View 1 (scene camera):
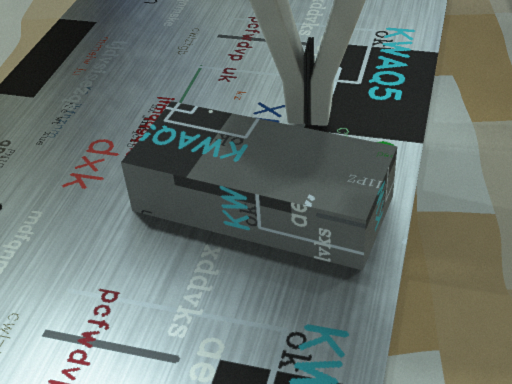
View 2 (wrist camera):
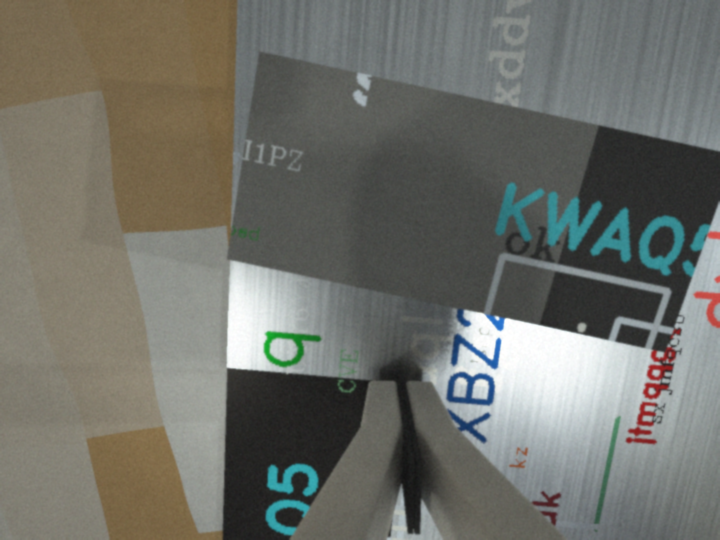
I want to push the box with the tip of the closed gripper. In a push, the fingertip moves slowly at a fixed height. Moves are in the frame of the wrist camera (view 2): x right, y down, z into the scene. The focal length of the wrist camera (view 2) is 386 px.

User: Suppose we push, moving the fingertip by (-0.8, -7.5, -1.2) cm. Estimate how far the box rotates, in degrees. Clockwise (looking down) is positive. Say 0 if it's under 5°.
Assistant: 34

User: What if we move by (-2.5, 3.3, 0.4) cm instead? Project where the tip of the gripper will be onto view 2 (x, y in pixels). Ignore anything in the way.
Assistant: (322, 504)
